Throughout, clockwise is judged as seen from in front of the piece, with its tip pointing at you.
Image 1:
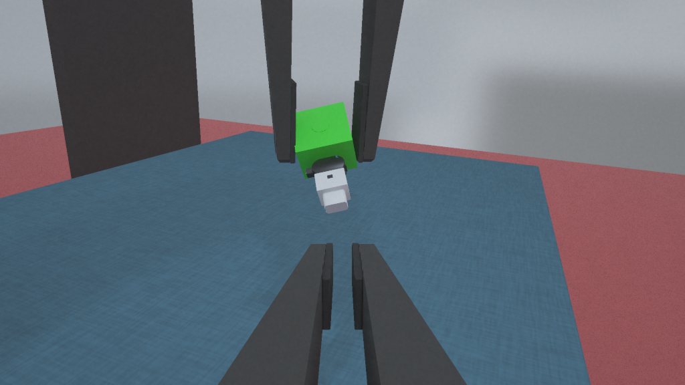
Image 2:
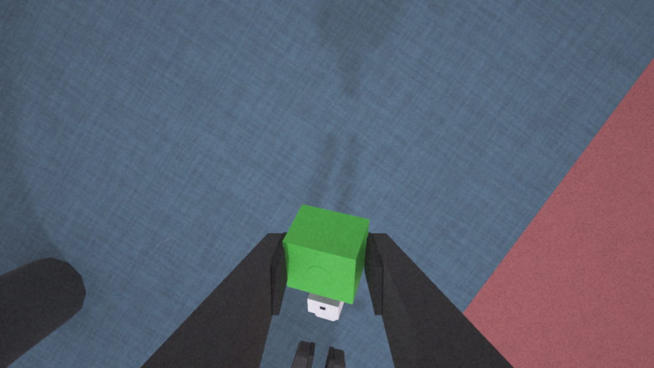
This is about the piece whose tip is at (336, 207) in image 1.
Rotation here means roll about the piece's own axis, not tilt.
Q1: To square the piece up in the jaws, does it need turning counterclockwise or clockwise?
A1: clockwise
